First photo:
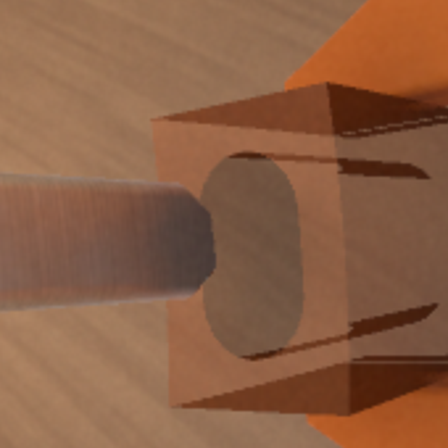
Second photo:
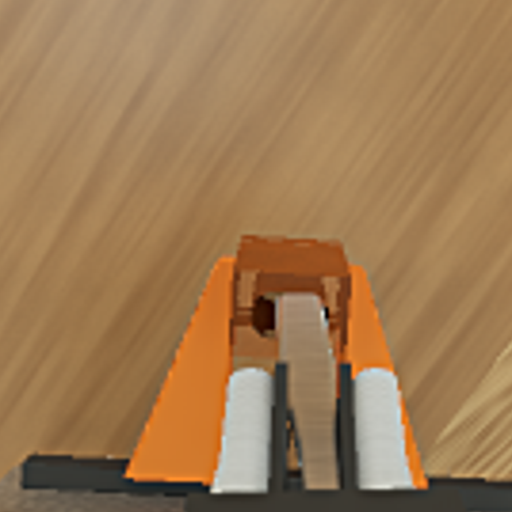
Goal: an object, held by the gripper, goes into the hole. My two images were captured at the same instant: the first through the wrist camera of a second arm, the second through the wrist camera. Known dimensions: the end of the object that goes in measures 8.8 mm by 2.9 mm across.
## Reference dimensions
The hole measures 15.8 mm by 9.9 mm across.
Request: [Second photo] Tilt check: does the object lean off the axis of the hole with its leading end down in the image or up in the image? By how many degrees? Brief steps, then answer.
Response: Leading end at (298, 297)
50 mm back along its center line: (308, 380)
If it were straight, that would be at (302, 370)
The difference has a component of 10.6 px down in the image
At about 6.31 px/mm, that's 10.6 / 6.31 = 1.7 mm
Its back end leans asin(1.7 / 50) = 2° that way, so its leading end points up in the image
Answer: 2° up
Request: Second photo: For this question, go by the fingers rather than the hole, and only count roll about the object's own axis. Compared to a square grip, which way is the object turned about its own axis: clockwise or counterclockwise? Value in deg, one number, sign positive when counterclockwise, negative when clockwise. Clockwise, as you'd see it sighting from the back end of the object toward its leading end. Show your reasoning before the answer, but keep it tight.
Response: Across its leading end, its midline runs from (285, 297) to (311, 297)
Square in the fingers, that would run from (285, 297) to (311, 297)
So it's rolled about 0°
Answer: 0
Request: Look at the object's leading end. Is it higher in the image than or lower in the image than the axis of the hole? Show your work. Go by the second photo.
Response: Leading end at (298, 297), hole at (289, 317)
Gap along the axis ≈ 0.2 mm
Pushed straight in, it lands at (298, 297)
Its miss has a component of 20.0 px up in the image
Scale that way ≈ 4.87 px/mm
Offset = 20.0 / 4.87 = 4.1 mm
Answer: higher
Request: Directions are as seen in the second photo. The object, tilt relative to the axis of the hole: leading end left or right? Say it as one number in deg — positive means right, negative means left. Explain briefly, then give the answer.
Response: Leading end at (298, 297)
50 mm back along its center line: (308, 380)
If it were straight, that would be at (302, 370)
The difference has a component of 6.4 px right
At about 6.66 px/mm, that's 6.4 / 6.66 = 1.0 mm
Its back end leans asin(1.0 / 50) = 1° that way, so its leading end points left
Answer: -1
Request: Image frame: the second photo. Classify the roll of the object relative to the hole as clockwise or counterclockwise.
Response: counterclockwise
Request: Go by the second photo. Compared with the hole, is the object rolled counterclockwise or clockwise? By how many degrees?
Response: 4° counterclockwise
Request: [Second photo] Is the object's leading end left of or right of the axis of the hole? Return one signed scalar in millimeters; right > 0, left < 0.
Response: 1.8
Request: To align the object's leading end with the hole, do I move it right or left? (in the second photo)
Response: left
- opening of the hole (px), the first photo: (249, 256)
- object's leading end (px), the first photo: (205, 240)
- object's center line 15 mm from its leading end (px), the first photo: (101, 241)
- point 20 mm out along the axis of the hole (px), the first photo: (101, 267)
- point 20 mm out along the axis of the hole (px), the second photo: (290, 343)
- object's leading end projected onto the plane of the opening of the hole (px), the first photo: (206, 240)
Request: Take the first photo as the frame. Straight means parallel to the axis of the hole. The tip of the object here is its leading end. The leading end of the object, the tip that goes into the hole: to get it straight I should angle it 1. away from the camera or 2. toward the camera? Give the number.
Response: 2
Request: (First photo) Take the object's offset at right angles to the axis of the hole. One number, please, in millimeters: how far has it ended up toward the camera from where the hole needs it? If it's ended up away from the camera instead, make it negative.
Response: -4.2 mm
